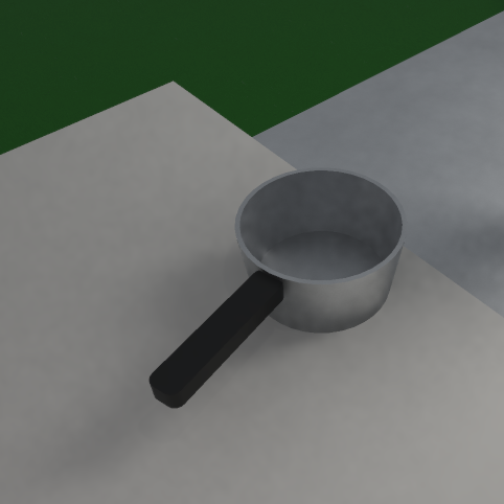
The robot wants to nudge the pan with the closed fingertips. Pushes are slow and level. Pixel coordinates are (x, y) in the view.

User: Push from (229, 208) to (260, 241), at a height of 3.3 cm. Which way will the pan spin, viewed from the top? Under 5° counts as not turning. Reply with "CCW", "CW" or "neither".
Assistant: CCW
